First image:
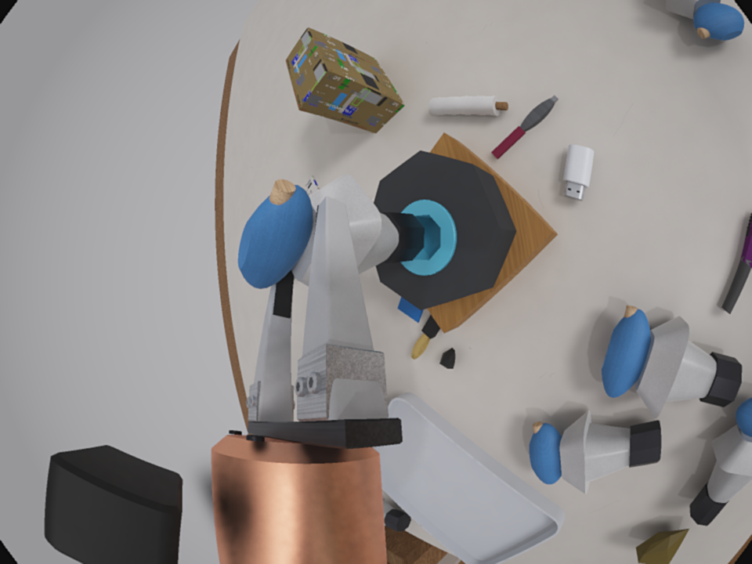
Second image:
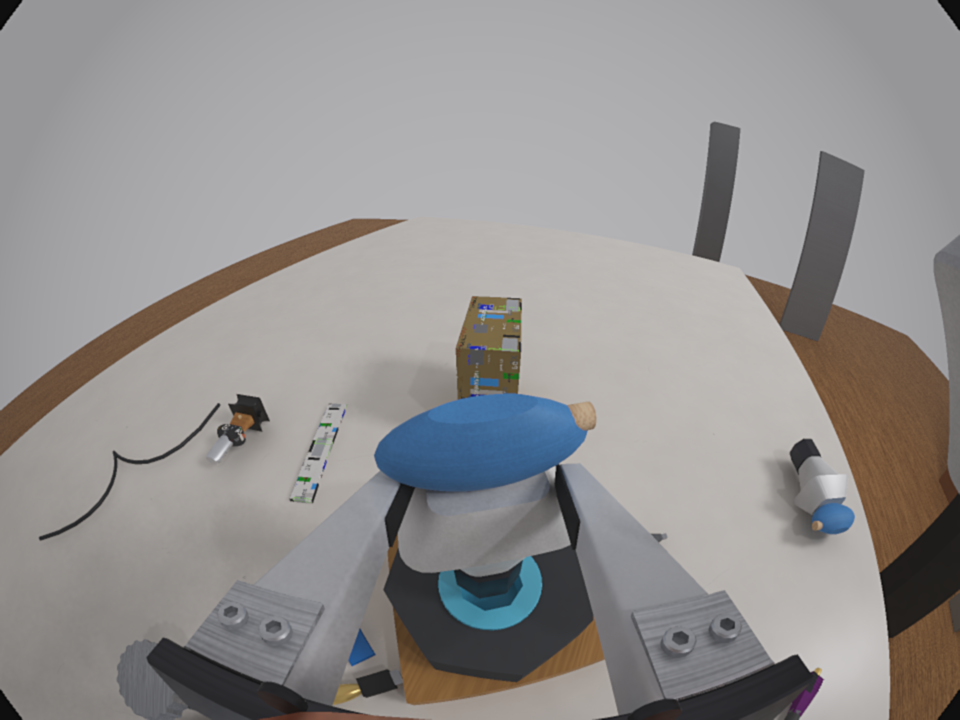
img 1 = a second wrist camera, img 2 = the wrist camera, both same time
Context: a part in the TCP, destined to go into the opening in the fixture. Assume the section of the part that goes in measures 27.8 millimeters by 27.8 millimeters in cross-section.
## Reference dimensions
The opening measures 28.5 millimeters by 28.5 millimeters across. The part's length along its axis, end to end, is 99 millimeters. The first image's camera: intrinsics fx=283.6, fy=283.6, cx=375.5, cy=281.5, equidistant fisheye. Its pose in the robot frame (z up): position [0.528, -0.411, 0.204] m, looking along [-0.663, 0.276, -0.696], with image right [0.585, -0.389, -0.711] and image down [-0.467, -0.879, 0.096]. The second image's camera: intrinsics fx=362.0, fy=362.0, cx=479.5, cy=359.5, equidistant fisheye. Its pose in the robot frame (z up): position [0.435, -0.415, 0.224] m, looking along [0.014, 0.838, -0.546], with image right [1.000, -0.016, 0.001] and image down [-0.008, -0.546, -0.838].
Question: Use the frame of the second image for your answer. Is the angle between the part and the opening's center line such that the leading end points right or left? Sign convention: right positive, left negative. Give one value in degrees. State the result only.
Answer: 1

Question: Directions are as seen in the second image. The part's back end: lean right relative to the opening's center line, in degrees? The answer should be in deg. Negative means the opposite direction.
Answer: -1

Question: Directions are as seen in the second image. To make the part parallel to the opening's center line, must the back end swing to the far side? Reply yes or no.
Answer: Yes

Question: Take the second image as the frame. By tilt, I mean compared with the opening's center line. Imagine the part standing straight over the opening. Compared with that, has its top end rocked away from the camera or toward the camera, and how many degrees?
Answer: Toward the camera, 2 degrees.

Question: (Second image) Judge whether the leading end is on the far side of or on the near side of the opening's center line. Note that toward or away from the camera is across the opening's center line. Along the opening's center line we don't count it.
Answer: Far side

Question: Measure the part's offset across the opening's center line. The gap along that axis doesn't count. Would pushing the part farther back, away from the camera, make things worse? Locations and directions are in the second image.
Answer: Yes
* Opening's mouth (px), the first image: [421, 237]
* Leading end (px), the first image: [406, 237]
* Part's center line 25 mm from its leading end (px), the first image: [377, 237]
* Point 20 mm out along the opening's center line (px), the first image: [401, 236]
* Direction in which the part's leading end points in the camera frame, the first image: [0.71, -0.13, 0.69]
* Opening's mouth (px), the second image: [490, 581]
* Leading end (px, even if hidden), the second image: [486, 569]
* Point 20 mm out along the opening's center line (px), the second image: [491, 564]
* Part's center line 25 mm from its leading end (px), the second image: [486, 546]
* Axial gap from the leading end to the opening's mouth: 12.0 mm
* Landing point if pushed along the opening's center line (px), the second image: [485, 579]
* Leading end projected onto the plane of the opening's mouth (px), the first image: [418, 237]

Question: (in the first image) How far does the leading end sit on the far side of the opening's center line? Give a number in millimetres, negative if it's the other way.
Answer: 2.4

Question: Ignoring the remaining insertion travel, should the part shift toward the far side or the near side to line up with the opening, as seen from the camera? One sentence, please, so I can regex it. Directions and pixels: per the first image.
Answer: It should shift toward the near side.

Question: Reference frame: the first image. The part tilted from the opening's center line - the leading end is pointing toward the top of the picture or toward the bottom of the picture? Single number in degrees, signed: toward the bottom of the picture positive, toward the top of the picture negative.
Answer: -2

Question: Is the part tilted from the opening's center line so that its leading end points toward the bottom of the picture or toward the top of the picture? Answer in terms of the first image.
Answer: Up
